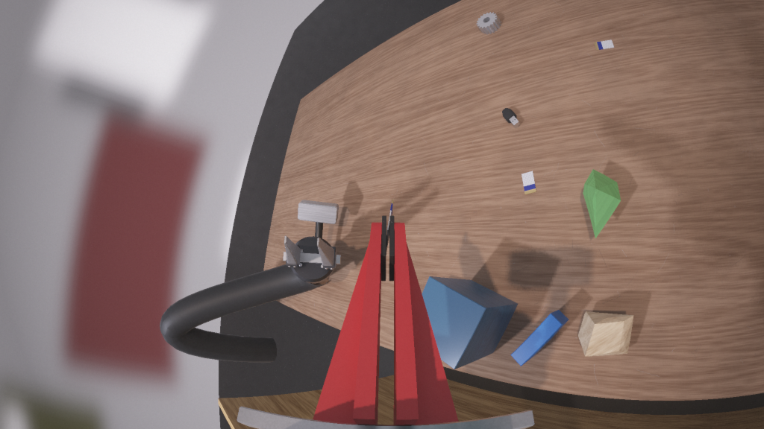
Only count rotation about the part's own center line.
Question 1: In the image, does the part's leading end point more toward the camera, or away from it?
away
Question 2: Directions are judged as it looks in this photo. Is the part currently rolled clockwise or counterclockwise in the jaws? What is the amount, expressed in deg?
clockwise, 2°
